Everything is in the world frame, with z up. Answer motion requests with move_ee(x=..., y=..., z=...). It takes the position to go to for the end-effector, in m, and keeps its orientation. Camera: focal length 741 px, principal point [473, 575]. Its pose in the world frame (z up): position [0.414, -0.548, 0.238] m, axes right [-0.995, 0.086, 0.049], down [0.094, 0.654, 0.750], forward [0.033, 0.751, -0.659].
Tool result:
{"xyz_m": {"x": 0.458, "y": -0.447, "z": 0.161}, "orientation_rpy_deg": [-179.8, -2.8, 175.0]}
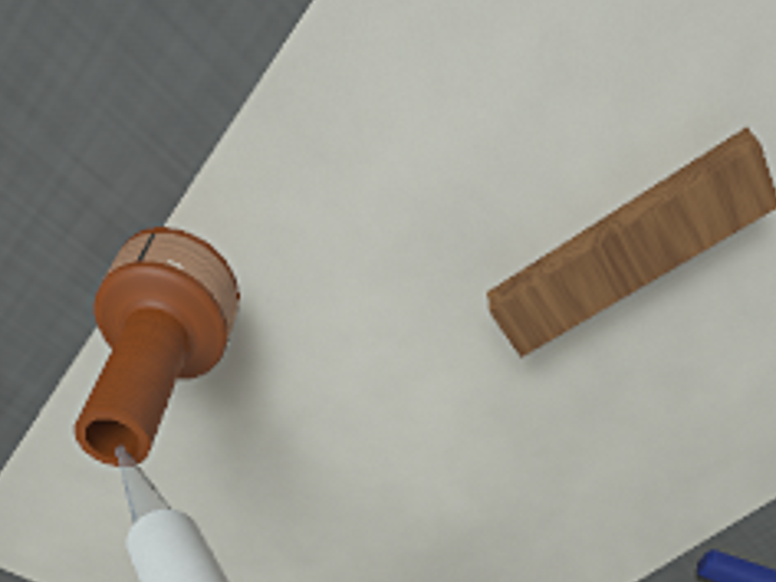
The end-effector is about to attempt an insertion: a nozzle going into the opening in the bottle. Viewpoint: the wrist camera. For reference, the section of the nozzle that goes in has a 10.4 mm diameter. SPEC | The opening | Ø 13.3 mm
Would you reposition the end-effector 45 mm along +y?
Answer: move_ee(x=0.458, y=-0.402, z=0.161)
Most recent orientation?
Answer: [-179.8, -2.8, 175.0]
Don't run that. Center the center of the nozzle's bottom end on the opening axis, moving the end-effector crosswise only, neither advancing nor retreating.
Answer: move_ee(x=0.459, y=-0.450, z=0.161)
